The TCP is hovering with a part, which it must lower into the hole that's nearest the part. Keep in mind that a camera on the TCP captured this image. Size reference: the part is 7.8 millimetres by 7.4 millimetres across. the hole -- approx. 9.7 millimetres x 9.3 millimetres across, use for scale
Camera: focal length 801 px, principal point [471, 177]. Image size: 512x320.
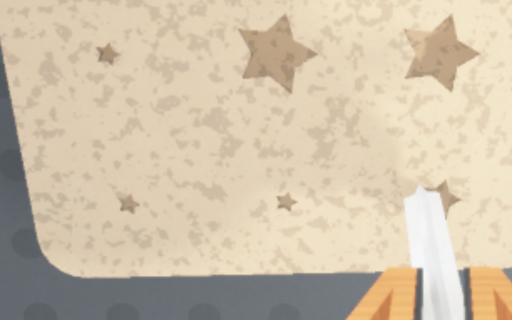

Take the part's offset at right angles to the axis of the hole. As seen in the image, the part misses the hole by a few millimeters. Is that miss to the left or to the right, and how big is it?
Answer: To the left, 4 mm
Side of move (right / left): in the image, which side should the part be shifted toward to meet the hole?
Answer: Right
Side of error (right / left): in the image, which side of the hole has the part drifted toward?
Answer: Left
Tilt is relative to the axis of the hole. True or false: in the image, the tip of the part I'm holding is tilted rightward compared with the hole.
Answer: False
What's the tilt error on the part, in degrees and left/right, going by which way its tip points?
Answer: 3° left
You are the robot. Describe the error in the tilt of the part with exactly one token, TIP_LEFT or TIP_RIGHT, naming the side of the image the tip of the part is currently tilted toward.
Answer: TIP_LEFT
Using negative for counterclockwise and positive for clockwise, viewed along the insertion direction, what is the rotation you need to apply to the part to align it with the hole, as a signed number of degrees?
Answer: +27°
